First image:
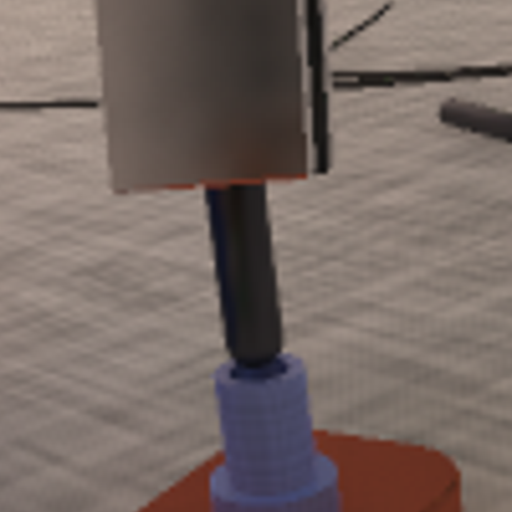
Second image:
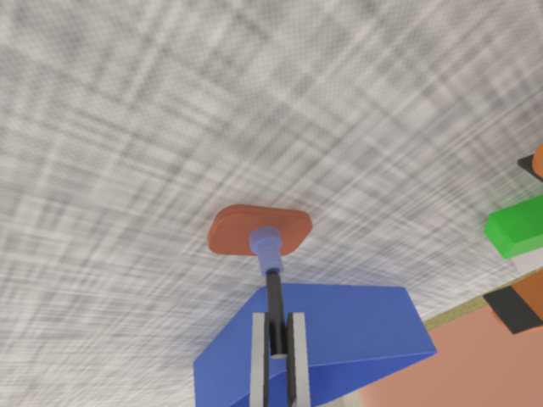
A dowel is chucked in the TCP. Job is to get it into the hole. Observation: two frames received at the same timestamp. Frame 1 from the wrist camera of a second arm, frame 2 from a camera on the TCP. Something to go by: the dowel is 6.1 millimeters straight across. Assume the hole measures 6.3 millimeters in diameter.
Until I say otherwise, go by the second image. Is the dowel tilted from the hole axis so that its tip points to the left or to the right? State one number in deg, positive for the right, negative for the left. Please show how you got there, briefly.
Tip at (272, 272)
30 mm back along its center line: (279, 352)
If it were straight, that would be at (291, 350)
The difference has a component of 12.3 px to the left
At about 2.93 px/mm, that's 12.3 / 2.93 = 4.2 mm
Its rear end leans asin(4.2 / 30) = 8° that way, so its tip points to the right
Answer: 8

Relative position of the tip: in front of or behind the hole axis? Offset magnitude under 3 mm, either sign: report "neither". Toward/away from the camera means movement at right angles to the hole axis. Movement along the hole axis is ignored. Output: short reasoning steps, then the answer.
The second image: tip at (272, 272), hole at (272, 271)
The first image: tip at (257, 367), hole at (258, 369)
Let g be the gap along the axis, d the offset away from the second image's camera, and s the offset to the right in the second image
s ≈ 0.0 mm
In the second image it looks 0.2 mm out along the axis: 0.89 g + 0.45 d = 0.2
In the first image it looks -0.1 mm across the axis (right is positive): -1.0 d - 0.09 s = -0.1
Solving: g = 0.2 mm, d = 0.1 mm
Answer: neither
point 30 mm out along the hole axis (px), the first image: (222, 80)
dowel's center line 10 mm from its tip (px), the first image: (245, 272)
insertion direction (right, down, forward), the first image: [0.17, 0.93, 0.34]
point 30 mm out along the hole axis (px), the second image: (291, 349)
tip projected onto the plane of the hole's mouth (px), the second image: (272, 271)
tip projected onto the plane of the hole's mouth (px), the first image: (258, 369)
